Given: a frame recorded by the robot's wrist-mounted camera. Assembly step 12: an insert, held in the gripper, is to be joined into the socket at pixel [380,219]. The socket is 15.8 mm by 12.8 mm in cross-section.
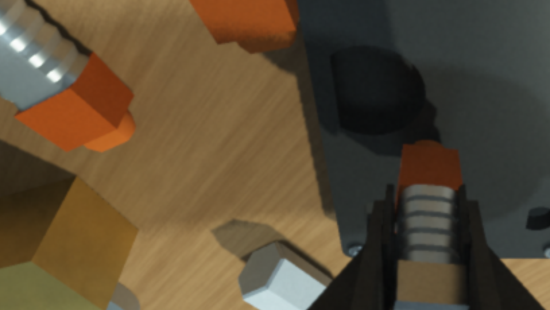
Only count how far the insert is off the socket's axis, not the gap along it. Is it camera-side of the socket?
Yes.

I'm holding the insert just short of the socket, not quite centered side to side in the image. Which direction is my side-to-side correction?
Leftward.

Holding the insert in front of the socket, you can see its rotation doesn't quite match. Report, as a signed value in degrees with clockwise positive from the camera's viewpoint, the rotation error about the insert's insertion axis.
+8 degrees
